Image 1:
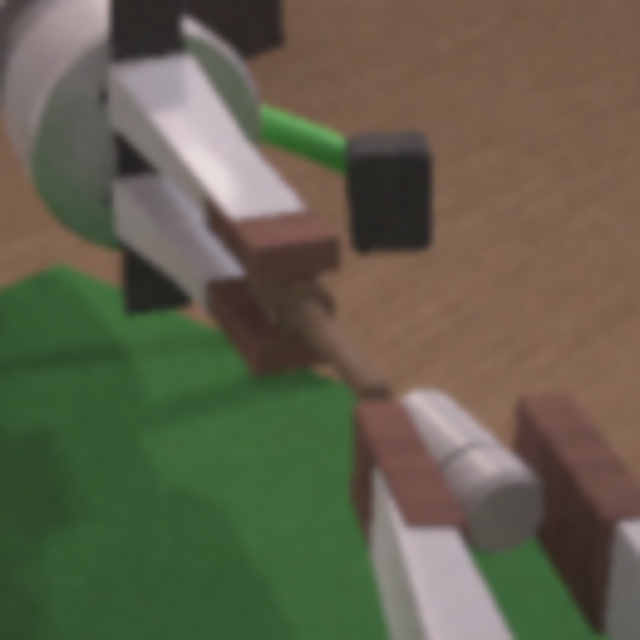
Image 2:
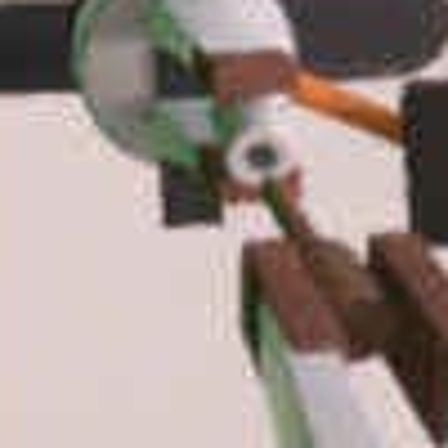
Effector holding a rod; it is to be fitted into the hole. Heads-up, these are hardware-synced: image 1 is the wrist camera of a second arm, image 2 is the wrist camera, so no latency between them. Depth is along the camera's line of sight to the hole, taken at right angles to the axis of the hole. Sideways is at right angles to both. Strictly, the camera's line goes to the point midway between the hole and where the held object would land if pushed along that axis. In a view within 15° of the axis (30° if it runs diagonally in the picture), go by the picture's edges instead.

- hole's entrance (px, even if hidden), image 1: x=416, y=428
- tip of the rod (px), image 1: x=378, y=399
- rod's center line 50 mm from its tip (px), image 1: x=284, y=287
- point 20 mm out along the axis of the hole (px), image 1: x=364, y=377
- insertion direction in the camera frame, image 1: [0.19, 0.32, -0.93]
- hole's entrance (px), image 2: x=261, y=158
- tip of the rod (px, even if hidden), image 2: x=271, y=187
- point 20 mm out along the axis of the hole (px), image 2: x=281, y=200
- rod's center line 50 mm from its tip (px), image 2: x=344, y=307
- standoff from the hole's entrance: 0.0114 m
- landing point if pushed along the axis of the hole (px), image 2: x=260, y=164
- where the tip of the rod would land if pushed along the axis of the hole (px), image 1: x=409, y=430

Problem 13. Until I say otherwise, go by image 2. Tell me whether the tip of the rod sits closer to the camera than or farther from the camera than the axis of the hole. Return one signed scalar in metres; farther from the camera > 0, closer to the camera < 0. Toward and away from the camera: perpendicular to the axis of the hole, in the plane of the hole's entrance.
+0.0013

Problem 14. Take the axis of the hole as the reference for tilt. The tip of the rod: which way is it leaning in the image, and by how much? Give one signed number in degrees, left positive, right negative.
3°

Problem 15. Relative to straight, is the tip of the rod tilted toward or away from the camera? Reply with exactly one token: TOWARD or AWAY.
AWAY
